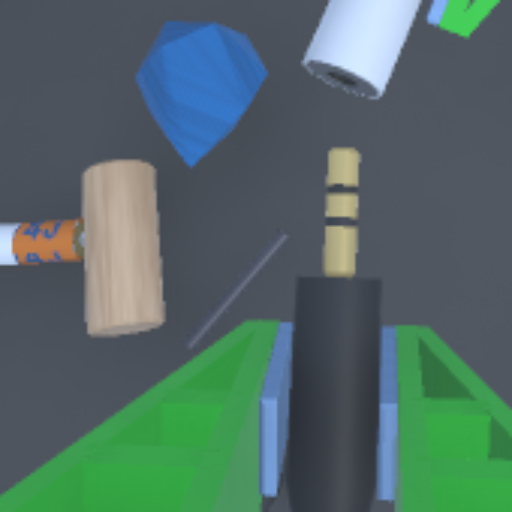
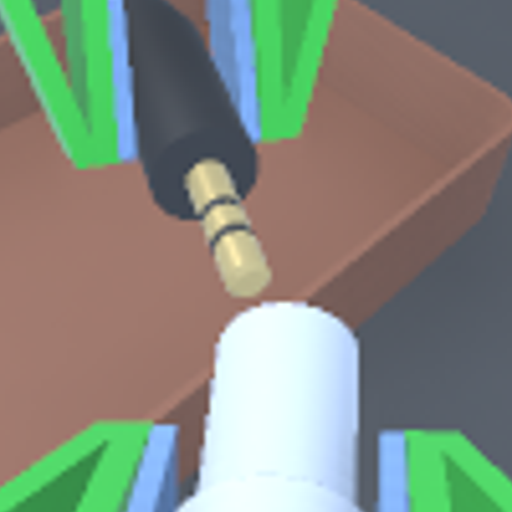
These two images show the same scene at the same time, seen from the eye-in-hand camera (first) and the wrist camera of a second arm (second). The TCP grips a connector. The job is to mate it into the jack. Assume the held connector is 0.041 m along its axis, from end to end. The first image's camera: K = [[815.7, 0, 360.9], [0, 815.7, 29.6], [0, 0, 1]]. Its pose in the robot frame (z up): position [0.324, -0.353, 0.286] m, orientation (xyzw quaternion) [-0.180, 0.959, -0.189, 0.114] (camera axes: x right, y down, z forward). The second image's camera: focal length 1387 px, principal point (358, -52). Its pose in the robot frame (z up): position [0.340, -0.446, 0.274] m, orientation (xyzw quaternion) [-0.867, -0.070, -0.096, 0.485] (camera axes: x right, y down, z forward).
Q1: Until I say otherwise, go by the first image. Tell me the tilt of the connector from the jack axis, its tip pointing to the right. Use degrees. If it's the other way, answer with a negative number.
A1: -21
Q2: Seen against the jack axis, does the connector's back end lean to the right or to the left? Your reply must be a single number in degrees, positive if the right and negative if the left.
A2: 21
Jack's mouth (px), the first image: (342, 78)
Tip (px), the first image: (344, 148)
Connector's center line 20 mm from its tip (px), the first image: (336, 336)
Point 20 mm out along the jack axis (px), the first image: (270, 243)
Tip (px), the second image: (250, 284)
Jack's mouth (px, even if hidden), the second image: (288, 355)
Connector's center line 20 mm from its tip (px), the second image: (188, 134)
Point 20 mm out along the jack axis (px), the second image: (303, 176)
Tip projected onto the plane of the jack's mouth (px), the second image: (241, 356)
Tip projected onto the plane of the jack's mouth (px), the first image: (368, 90)
